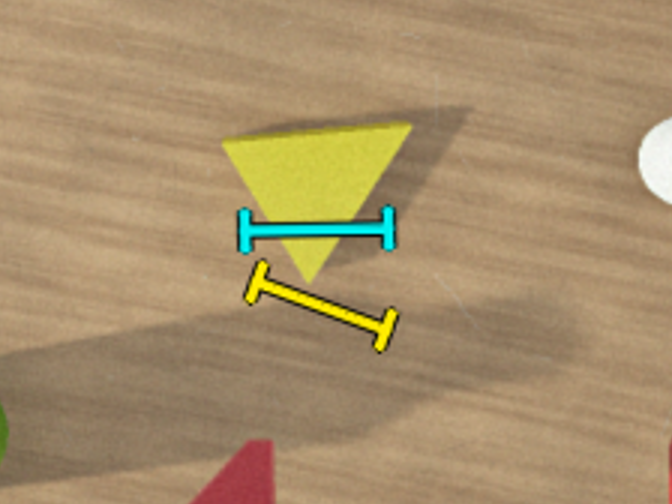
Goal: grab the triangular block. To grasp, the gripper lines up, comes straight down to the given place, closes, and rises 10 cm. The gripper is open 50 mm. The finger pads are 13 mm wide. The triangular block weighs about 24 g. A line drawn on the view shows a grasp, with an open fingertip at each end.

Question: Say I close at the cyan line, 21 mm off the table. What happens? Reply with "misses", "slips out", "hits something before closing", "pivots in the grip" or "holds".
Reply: misses
